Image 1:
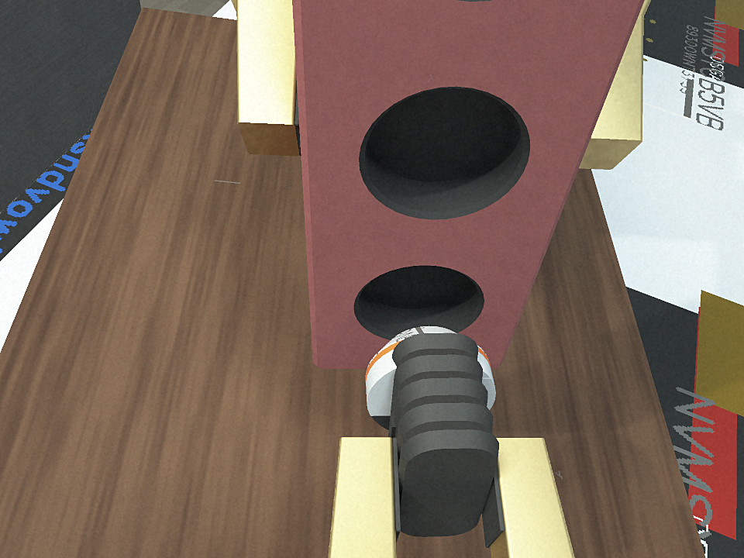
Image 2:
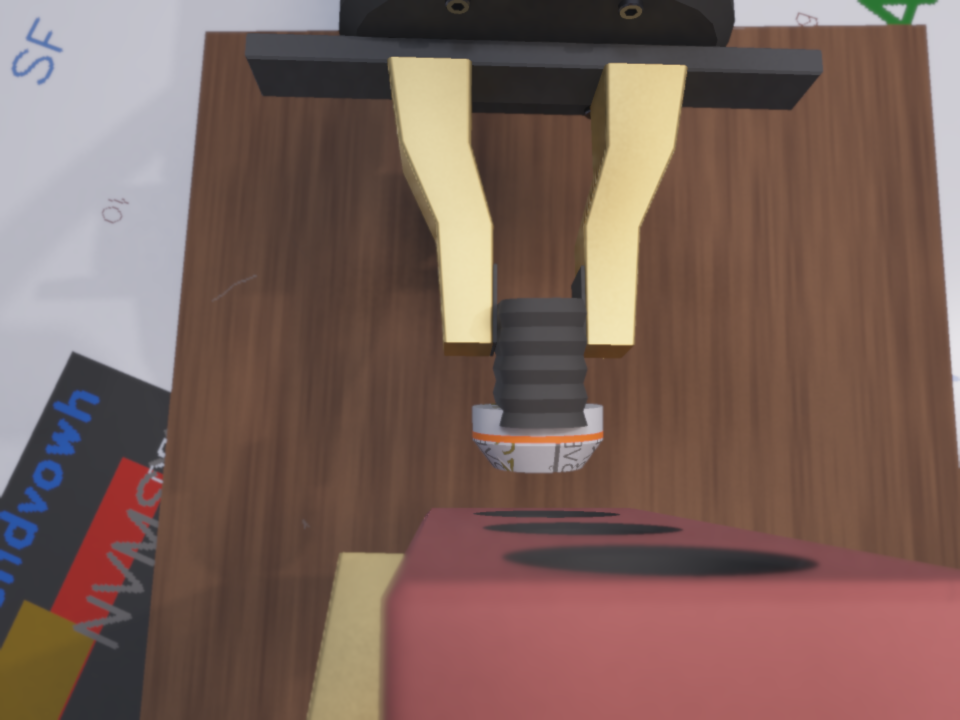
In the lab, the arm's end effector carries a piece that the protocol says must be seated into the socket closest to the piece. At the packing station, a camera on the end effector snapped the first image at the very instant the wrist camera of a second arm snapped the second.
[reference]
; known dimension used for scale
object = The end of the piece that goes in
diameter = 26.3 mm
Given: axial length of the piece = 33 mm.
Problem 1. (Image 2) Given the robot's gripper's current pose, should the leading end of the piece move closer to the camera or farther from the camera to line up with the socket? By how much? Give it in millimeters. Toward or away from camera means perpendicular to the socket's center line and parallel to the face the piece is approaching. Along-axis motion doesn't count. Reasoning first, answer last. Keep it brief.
Image 2: leading end at (537,466), socket at (546,513)
Image 1: leading end at (424,354), socket at (418,307)
Let g be the gap along the axis, d the offset away from image 2's camera, and s the offset to the right in image 2
s ≈ -1.7 mm
In image 2 it looks 9.5 mm out along the axis: 1.0 g + 0.05 d = 9.5
In image 1 it looks 10.4 mm out along the axis: 0.81 g + 0.57 d - 0.16 s = 10.4
Solving: g = 9.3 mm, d = 4.6 mm
Answer: 4.6 mm closer

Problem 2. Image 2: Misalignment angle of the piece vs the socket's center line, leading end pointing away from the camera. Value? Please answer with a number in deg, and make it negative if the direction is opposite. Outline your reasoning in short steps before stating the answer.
If it were straight, the piece would be seen about 91° from end-on
It's seen about 82° from end-on
Its rear end leans 91 - 82 = 9° closer to the camera, so its leading end points farther from the camera
Answer: 9
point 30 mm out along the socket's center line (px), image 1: (429,433)
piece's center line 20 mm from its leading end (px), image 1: (435,433)
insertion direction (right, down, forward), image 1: [-0.02, -0.78, 0.63]
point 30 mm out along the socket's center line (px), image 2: (544,362)
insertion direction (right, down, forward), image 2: [0.00, 0.99, -0.14]
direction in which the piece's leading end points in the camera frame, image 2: [0.01, 1.00, 0.01]
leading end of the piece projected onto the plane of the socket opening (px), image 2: (537,512)
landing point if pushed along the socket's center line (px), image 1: (421,319)

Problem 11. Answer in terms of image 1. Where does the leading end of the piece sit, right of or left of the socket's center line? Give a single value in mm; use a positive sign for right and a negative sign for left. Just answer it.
0.4

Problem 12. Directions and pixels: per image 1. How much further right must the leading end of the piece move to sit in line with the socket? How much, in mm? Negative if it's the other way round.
-0.4
